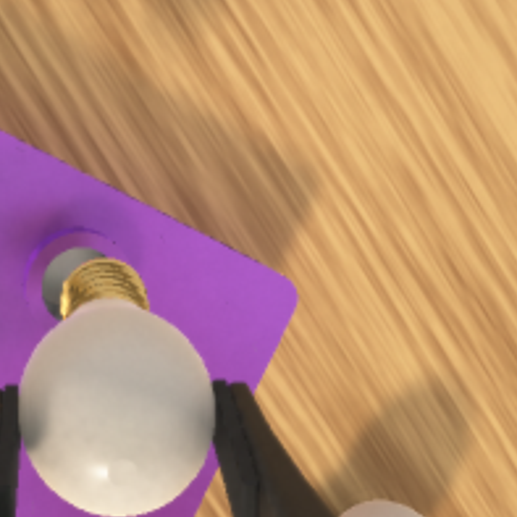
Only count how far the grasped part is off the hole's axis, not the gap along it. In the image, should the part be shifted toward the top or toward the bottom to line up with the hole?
Toward the bottom

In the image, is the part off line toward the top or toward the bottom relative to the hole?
Toward the top

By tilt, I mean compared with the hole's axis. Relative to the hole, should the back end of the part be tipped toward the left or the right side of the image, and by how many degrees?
Toward the right side, 9 degrees

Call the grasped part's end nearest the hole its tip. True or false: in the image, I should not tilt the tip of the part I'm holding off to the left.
False

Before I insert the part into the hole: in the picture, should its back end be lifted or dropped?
Lifted

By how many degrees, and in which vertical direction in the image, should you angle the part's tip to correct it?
13° down
